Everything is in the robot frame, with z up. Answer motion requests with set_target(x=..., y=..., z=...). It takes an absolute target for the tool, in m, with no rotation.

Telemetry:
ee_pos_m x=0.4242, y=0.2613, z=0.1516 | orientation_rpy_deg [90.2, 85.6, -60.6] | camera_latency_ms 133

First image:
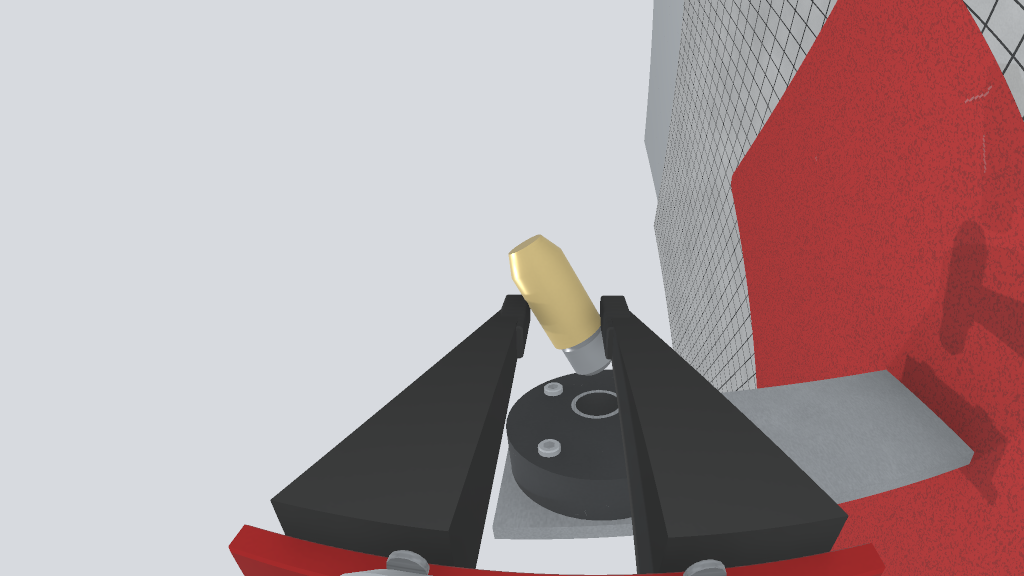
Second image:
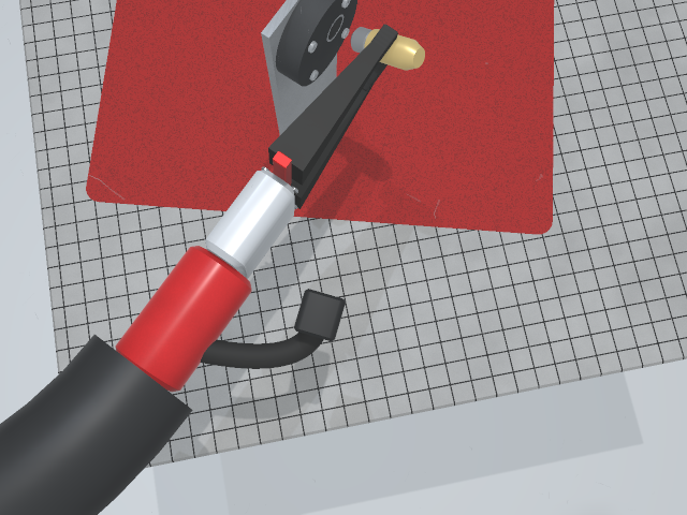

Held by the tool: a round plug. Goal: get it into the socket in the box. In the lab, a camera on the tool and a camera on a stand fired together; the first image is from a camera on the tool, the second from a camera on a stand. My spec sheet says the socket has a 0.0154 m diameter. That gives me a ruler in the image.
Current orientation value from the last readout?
[90.2, 85.6, -60.6]
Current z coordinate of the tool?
0.1516
